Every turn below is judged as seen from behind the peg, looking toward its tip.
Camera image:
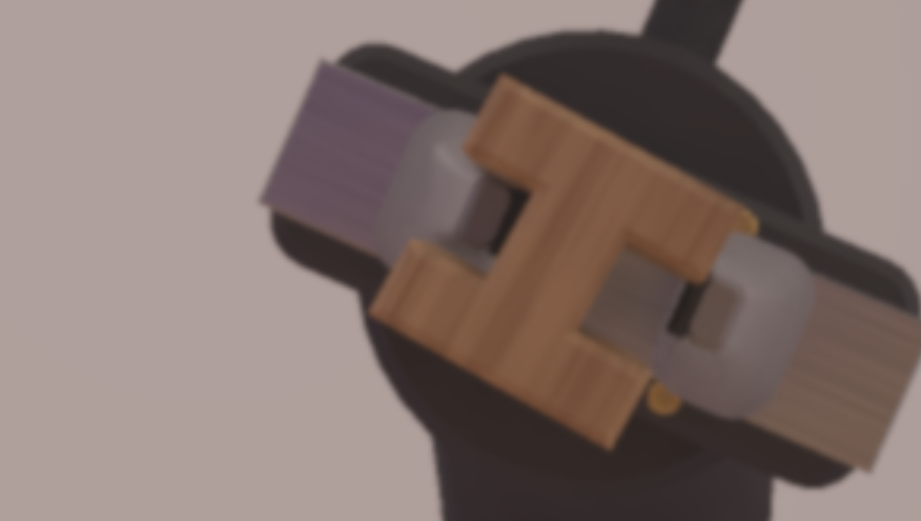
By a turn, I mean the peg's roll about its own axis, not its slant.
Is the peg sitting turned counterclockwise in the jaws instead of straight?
Yes
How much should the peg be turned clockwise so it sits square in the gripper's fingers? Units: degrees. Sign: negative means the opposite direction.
5
